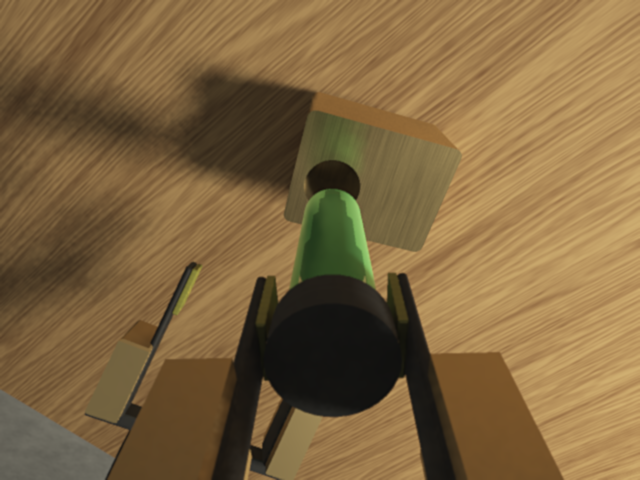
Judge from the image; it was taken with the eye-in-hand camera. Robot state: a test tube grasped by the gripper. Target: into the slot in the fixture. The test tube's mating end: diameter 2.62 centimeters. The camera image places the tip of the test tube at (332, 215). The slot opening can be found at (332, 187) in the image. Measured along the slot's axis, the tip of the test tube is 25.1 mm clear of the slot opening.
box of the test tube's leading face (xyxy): [307, 191, 357, 238]
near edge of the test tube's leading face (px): (331, 191)
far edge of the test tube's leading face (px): (332, 238)
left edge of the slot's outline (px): (304, 187)
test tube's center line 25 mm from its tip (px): (332, 234)
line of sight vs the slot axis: 21°
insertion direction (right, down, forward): [0.01, -0.47, 0.88]
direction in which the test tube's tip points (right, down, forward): [0.01, -0.35, 0.93]
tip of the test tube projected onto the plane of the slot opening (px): (331, 195)

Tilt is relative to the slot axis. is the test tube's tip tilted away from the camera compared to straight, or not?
yes

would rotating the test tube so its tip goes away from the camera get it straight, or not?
no

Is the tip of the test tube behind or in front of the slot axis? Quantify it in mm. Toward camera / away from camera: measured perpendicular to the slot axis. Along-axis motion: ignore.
4 mm behind

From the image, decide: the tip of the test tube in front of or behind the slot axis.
behind

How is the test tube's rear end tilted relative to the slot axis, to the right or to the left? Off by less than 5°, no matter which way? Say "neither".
neither

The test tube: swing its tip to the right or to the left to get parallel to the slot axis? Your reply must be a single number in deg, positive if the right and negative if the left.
0
